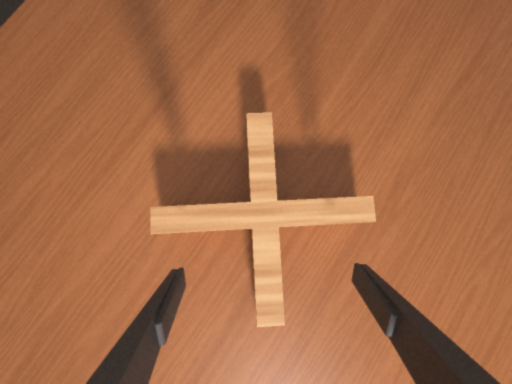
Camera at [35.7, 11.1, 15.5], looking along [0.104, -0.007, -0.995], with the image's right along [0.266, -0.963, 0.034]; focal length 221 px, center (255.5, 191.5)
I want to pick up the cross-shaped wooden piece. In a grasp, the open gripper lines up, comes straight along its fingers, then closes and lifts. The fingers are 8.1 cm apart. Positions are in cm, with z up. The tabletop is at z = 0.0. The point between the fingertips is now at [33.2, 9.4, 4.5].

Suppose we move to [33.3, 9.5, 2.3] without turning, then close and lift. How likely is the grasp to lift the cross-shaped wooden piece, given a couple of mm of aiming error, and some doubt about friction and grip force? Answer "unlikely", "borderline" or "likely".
borderline

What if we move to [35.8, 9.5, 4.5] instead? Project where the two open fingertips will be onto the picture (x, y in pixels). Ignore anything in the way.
[198, 223] and [361, 220]

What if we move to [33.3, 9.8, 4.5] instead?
[177, 273] and [344, 268]

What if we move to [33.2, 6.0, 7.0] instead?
[253, 320] and [468, 312]
